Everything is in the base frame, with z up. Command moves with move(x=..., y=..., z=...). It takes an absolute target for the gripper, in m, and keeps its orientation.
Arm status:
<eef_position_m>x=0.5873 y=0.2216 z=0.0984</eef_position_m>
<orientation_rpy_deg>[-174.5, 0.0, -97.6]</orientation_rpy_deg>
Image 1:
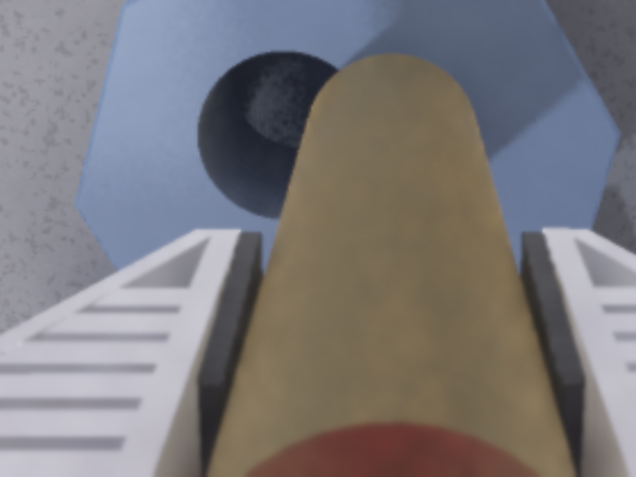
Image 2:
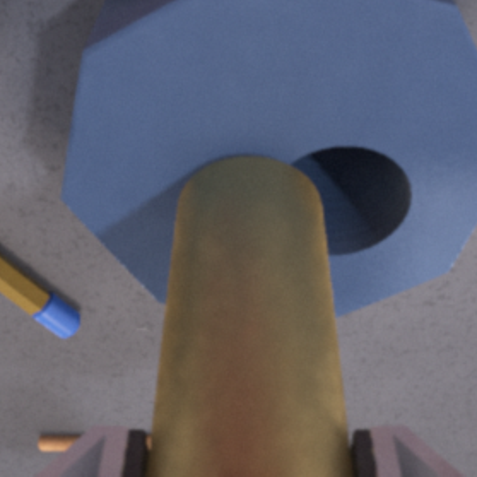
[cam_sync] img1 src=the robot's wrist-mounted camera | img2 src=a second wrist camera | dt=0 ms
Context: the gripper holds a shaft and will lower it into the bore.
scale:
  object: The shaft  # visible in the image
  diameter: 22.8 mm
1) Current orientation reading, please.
[-174.5, 0.0, -97.6]
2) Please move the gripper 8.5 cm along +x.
move(x=0.6723, y=0.2216, z=0.0984)
